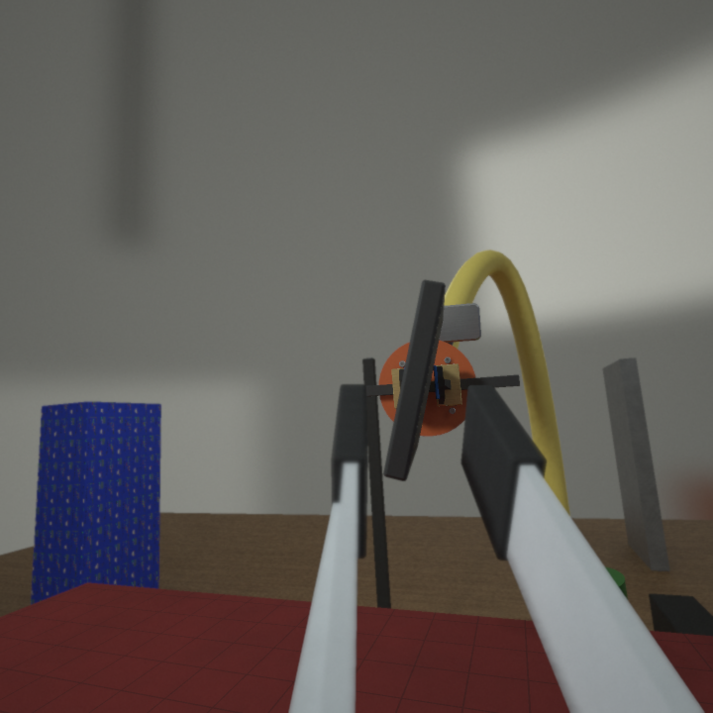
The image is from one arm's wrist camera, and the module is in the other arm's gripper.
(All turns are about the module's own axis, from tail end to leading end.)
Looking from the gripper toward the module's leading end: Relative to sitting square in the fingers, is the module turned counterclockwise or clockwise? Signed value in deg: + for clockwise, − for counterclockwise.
-16
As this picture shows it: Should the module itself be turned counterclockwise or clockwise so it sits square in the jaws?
Counterclockwise
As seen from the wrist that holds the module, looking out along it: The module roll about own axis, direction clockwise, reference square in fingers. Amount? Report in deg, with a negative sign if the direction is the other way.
-16
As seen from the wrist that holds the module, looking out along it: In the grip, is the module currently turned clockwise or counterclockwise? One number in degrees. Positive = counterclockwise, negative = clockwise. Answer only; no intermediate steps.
16
